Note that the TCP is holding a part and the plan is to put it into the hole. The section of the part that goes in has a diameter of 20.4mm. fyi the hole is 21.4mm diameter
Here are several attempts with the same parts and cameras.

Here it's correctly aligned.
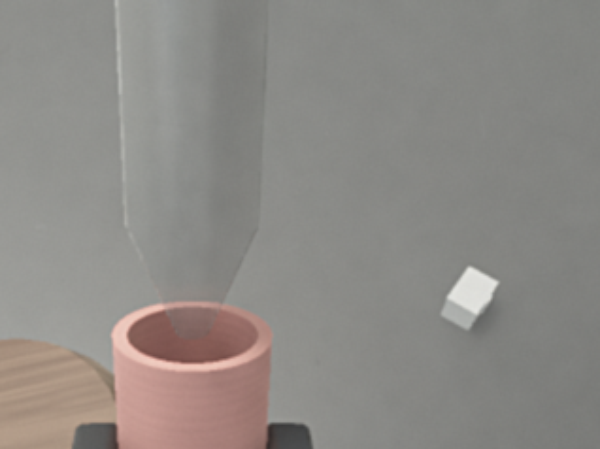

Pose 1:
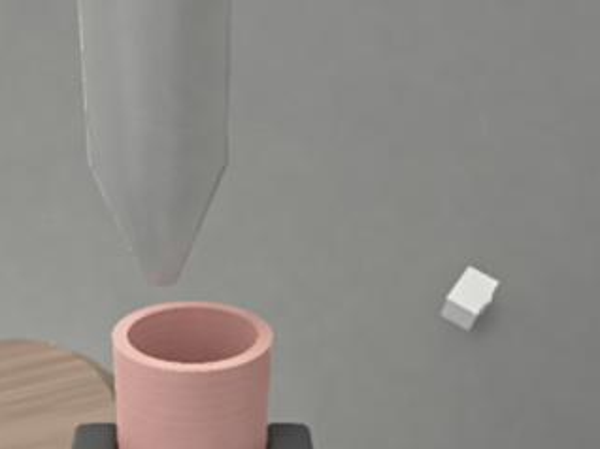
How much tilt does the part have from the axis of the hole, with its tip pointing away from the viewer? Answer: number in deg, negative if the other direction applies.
0.0

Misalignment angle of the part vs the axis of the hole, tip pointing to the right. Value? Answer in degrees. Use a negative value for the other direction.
0.0

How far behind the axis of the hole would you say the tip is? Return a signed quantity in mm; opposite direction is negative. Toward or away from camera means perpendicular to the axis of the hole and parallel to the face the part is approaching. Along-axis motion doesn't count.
1.1

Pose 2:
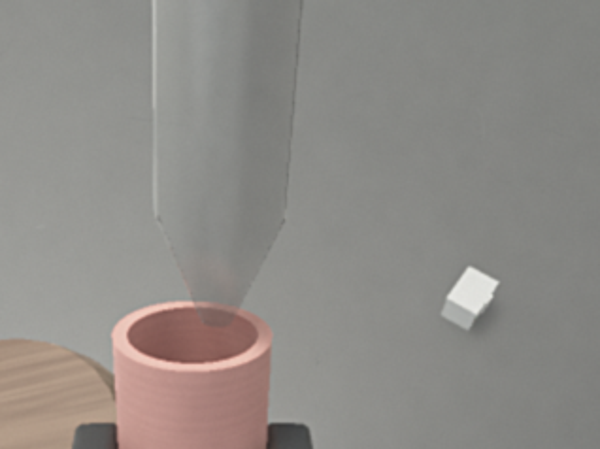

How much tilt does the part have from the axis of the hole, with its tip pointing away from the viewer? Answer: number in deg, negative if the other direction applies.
2.3

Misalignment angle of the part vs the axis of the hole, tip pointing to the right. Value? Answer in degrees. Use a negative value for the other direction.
-1.0

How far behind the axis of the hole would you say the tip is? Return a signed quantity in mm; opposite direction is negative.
4.6

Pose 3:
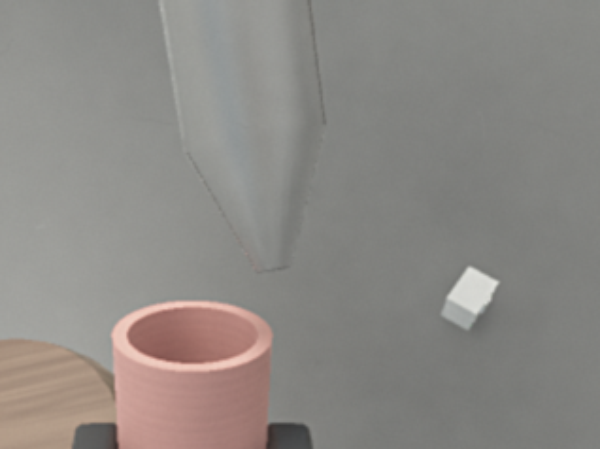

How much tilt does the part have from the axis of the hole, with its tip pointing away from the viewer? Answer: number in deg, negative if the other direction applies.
-19.1

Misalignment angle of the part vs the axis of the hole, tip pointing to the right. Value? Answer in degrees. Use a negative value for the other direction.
10.5

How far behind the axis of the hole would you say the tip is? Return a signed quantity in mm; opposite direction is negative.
-7.5
